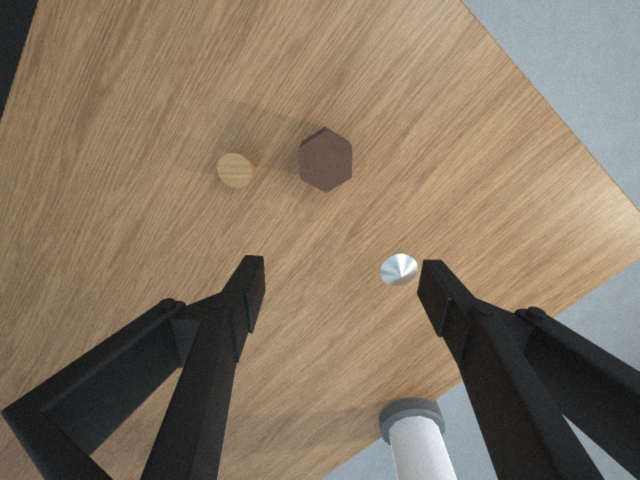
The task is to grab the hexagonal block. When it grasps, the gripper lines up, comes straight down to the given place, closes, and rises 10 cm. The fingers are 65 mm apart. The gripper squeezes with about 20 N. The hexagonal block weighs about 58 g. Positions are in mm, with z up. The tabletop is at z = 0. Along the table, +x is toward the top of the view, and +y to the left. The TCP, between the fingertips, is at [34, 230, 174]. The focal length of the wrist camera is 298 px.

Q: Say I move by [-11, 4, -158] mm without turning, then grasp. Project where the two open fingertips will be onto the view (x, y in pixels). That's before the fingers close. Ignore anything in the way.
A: [291, 192] and [362, 194]

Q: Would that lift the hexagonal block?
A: No.
